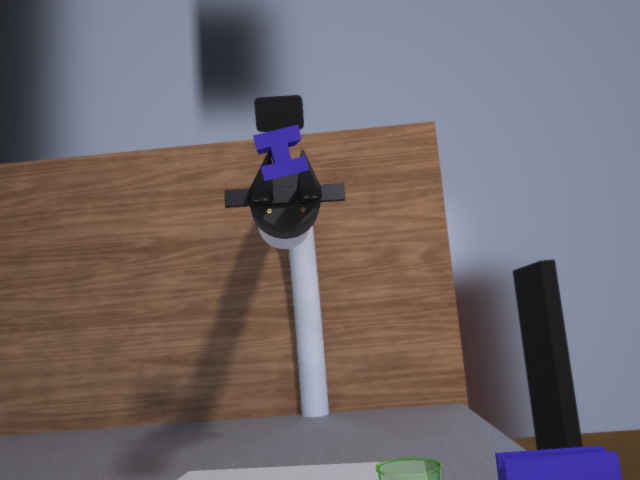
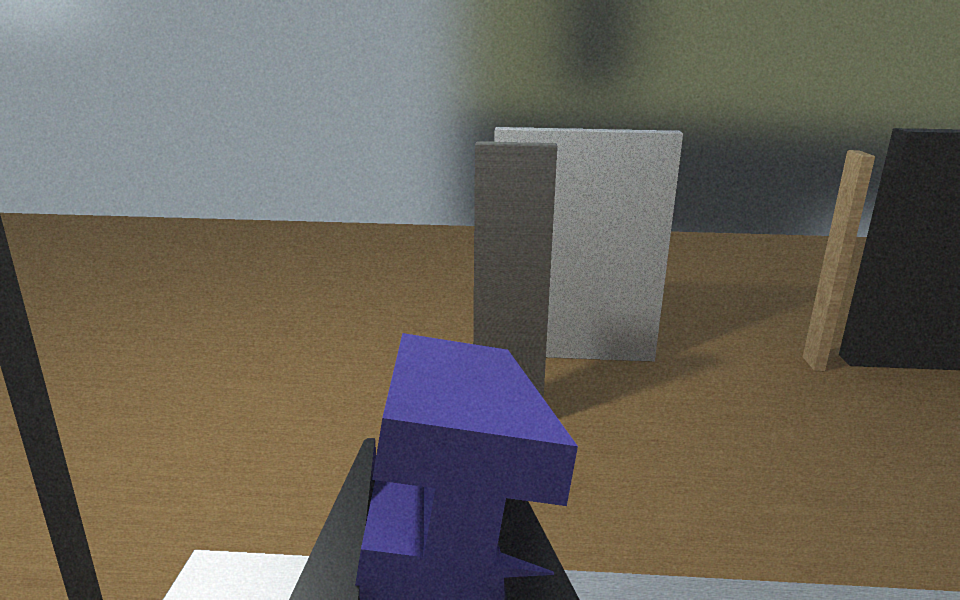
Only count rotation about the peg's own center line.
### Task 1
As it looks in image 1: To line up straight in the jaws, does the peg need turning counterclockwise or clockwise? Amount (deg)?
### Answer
10° clockwise
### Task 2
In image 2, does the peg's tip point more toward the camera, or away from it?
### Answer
Away
